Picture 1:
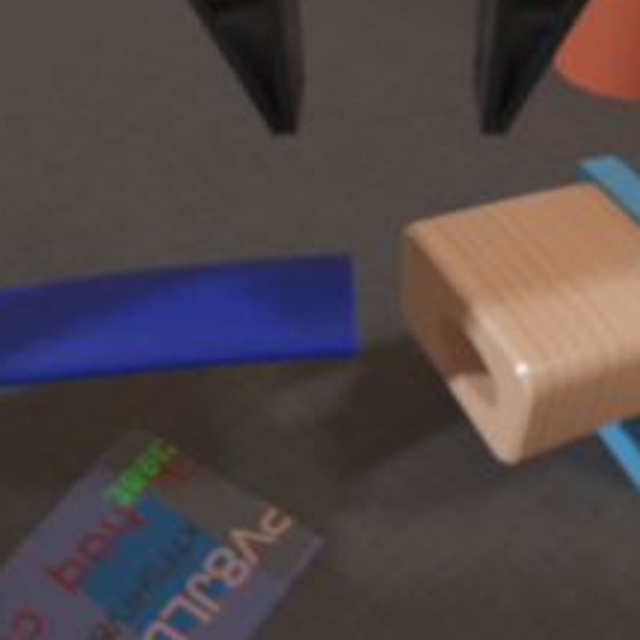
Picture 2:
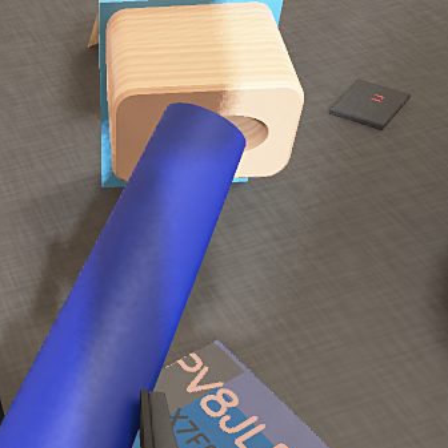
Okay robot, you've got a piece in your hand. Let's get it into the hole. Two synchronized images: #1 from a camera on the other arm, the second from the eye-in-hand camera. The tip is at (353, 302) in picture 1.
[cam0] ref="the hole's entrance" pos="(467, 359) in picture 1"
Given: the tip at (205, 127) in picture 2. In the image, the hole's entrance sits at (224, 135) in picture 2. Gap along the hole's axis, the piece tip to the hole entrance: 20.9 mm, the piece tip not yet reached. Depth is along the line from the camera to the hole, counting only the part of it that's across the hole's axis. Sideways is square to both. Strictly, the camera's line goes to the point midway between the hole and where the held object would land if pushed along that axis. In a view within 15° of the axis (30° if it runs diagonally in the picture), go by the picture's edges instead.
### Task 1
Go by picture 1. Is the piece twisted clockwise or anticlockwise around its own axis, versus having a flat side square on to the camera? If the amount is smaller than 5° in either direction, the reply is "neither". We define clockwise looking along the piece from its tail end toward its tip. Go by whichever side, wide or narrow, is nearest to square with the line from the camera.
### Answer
Anticlockwise
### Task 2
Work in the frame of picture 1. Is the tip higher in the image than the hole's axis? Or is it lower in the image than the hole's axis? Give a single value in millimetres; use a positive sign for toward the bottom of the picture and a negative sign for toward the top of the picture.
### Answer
-17.7
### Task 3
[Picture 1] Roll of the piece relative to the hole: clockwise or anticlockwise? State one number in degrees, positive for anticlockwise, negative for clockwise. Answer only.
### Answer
-18
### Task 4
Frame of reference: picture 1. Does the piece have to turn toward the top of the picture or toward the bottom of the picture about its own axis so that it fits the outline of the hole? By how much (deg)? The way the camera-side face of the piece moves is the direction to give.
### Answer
Up, 18°
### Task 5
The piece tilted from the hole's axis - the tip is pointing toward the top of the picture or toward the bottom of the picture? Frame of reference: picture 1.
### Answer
Down
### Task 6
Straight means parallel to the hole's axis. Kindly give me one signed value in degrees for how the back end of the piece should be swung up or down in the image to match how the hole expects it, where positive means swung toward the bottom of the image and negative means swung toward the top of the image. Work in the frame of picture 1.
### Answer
+15°
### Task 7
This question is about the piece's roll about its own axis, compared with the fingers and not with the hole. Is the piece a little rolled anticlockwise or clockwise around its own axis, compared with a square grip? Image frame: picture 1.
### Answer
Clockwise
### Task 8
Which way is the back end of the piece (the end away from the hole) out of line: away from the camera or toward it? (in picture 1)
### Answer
Away from the camera
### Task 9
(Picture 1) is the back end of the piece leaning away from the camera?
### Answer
yes
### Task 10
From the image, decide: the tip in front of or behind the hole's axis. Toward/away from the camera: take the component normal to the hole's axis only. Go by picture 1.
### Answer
In front
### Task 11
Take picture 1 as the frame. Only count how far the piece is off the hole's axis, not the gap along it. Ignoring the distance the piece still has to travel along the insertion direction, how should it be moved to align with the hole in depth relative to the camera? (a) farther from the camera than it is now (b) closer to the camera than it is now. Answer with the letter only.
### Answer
a
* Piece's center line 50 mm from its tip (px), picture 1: (97, 324)
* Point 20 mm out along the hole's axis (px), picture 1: (379, 389)
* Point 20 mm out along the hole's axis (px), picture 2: (234, 177)
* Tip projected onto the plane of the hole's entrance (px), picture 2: (196, 84)
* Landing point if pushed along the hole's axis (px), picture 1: (450, 273)
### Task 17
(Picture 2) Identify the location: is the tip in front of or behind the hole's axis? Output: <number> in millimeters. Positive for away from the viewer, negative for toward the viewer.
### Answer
-18.0
